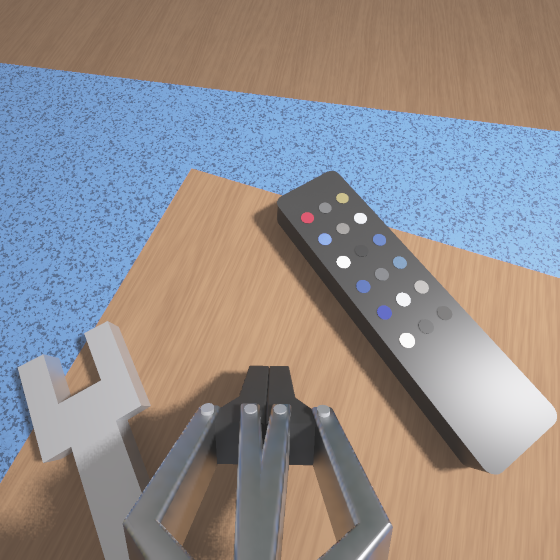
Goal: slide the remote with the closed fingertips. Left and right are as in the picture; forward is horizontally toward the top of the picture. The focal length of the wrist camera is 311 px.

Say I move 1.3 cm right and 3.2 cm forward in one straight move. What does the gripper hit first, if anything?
Nothing

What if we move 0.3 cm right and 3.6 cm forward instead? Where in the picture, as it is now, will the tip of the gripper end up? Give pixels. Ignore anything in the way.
[275, 306]

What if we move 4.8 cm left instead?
[163, 383]
